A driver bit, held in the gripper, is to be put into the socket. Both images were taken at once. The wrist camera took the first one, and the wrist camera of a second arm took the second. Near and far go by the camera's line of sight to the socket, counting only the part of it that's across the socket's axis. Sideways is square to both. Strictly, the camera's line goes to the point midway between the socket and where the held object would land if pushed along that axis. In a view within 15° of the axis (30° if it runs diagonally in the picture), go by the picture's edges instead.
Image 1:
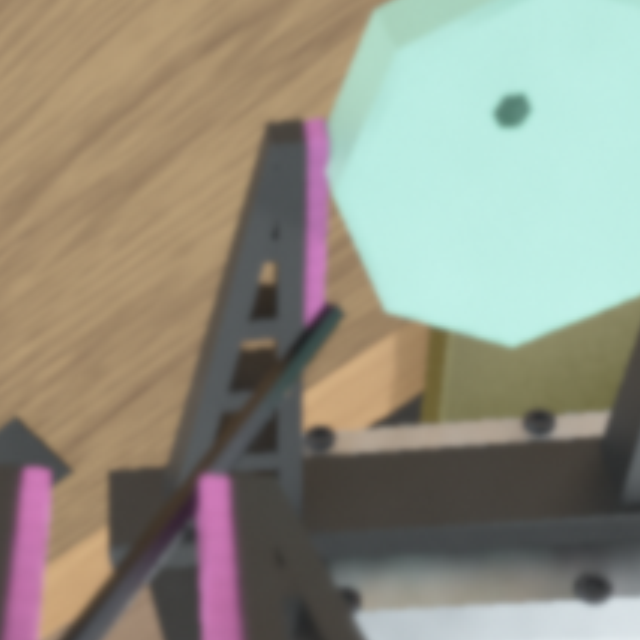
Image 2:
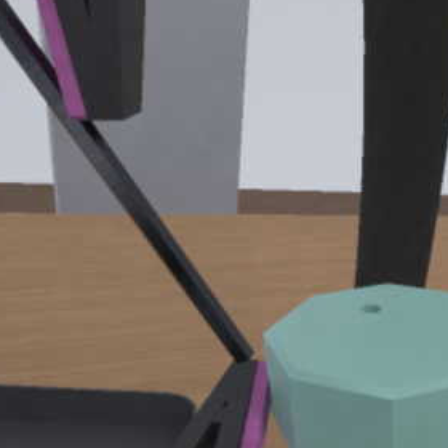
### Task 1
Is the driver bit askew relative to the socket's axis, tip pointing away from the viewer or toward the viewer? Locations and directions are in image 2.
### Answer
toward
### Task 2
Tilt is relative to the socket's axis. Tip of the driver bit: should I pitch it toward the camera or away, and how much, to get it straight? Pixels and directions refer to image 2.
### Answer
Away, 2.4°
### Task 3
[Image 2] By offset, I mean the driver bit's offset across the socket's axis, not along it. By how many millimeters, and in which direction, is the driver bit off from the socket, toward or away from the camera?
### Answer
18 mm toward the camera
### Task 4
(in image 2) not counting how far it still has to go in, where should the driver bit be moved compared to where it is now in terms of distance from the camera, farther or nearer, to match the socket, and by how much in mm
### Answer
farther, 18 mm
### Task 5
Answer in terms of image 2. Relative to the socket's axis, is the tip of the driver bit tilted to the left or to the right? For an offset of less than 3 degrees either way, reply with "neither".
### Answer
right
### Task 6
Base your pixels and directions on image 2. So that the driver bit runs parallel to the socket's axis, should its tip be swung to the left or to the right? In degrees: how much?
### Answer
27.4 degrees left
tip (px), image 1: (333, 313)
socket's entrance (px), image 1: (512, 111)
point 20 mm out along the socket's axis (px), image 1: (569, 189)
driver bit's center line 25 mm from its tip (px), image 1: (239, 434)
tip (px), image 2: (245, 358)
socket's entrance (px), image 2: (371, 308)
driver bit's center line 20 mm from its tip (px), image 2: (156, 233)
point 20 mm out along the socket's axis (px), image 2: (370, 185)
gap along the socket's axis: 1 mm
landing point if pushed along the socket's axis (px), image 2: (246, 366)
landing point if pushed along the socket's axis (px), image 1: (331, 307)
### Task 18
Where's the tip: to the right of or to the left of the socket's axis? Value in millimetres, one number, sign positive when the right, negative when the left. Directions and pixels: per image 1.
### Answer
-24
